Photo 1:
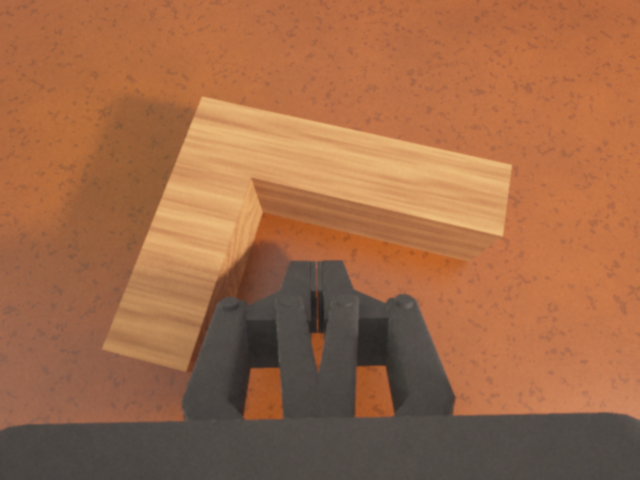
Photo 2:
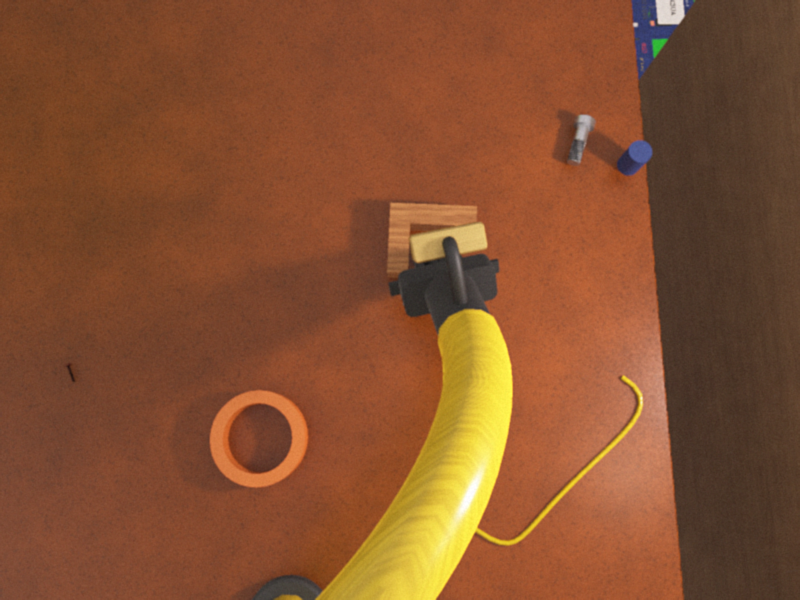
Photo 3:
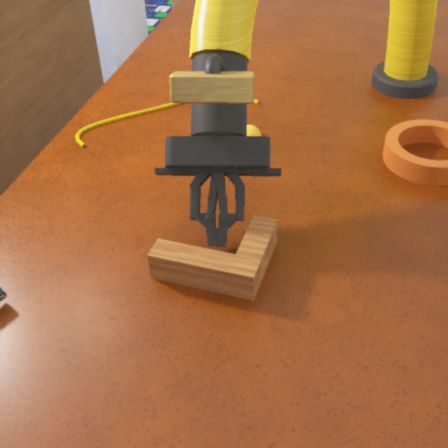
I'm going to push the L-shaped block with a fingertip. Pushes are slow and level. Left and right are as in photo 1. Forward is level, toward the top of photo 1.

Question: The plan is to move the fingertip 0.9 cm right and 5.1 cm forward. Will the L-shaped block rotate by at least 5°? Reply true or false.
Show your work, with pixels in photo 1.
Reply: The push goes from [316, 281] to [342, 139].
In photo 1, it goes mostly up.
The center of mass is at [290, 213].
The push's line passes right of the center of mass.
Pushing up, right of the center of mass, turns it counterclockwise.
Answer: true

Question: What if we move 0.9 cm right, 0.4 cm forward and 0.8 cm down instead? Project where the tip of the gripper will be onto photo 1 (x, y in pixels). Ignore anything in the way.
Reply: [342, 274]

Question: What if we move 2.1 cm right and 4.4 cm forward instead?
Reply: [377, 157]

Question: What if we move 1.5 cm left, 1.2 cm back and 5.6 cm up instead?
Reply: [232, 277]
